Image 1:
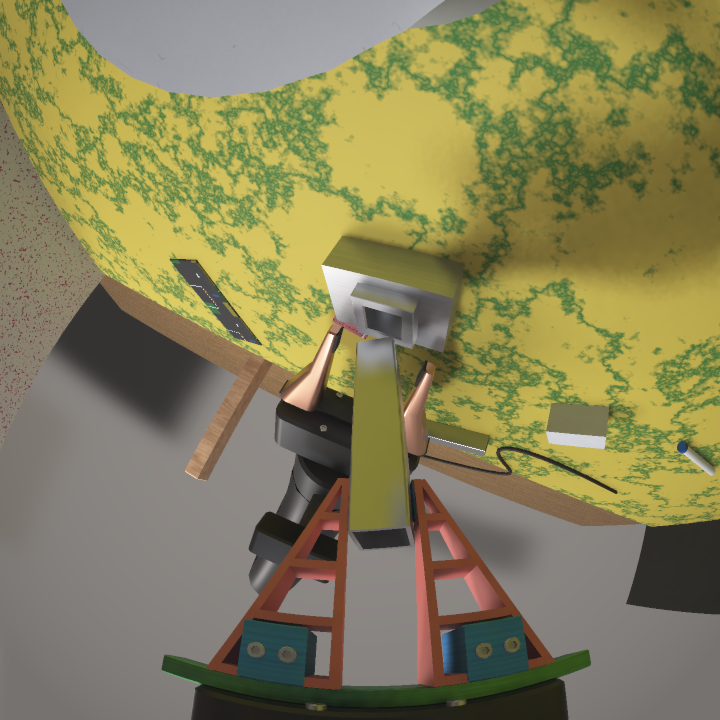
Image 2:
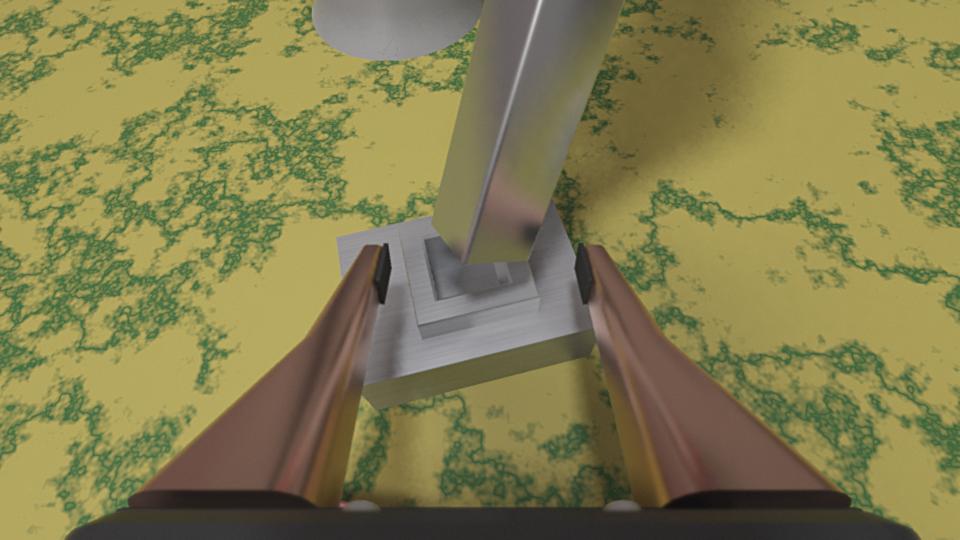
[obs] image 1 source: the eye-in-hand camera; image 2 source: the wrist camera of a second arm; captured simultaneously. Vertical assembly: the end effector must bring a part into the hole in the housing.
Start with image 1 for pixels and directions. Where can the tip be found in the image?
(378, 354)

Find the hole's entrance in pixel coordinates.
(382, 323)

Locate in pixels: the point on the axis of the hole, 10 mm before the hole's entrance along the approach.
(375, 338)

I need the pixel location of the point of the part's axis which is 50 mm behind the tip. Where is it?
(380, 425)

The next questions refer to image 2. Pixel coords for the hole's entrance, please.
(465, 258)

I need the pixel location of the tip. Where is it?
(479, 240)

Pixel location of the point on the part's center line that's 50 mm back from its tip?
(542, 33)

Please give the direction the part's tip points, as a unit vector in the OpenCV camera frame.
[-0.26, 0.82, 0.51]

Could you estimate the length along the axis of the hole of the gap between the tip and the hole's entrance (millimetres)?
16.2 mm

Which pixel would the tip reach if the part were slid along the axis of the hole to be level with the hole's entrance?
(481, 271)

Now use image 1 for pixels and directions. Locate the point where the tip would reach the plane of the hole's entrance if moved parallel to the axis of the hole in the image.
(389, 330)

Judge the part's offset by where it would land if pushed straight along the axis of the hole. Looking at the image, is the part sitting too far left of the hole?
No

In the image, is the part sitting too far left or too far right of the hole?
Right

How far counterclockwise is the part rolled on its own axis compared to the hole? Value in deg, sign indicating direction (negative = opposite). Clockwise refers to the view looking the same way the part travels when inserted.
11

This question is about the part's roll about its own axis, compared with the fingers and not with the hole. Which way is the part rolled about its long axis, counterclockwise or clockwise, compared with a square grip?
counterclockwise

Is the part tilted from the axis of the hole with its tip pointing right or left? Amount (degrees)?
left, 16°

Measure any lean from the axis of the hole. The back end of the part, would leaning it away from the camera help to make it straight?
Yes

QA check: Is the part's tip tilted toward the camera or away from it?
The tip is tilted 30° away from the camera.

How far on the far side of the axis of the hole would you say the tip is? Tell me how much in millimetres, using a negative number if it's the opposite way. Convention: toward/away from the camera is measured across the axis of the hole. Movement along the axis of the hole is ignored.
4.1

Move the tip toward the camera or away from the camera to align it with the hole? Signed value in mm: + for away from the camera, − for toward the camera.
-4.1
